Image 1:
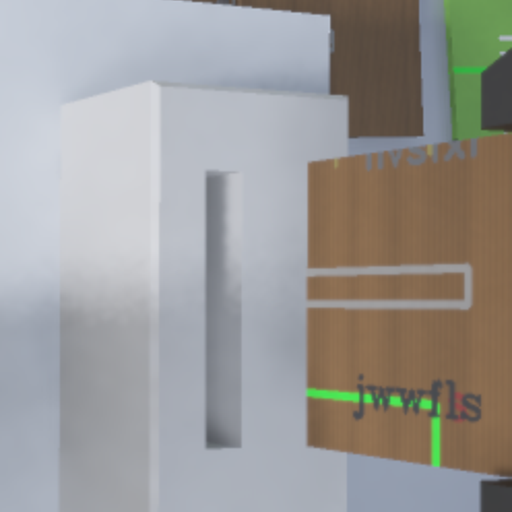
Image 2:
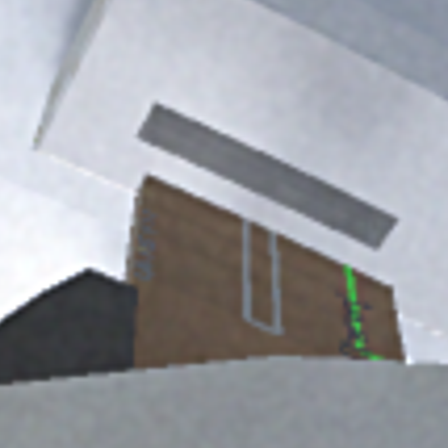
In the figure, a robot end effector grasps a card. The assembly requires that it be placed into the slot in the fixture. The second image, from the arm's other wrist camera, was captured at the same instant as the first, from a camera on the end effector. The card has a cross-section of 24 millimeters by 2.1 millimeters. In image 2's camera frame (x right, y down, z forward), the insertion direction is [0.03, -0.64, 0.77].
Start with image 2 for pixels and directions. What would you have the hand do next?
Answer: It's lined up and straight, so push it straight in.

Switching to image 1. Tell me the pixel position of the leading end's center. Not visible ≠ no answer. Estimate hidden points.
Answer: (315, 304)

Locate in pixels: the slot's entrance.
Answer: (223, 309)

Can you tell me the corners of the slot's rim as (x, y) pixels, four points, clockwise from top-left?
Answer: (205, 170), (242, 172), (241, 447), (205, 449)

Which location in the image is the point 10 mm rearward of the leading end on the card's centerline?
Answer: (412, 304)

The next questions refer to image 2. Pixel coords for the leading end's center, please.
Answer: (267, 238)

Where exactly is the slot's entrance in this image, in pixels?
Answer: (270, 177)

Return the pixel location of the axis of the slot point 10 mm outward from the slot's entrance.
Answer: (273, 230)

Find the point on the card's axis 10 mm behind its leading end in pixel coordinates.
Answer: (270, 301)

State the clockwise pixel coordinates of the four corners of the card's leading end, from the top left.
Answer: (146, 171), (392, 285), (379, 302), (135, 191)

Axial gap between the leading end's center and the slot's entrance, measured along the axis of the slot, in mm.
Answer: 12 mm

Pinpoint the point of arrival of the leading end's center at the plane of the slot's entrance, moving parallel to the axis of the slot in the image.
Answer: (264, 177)

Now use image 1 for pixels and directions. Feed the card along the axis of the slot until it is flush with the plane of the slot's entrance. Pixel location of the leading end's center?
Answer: (221, 303)
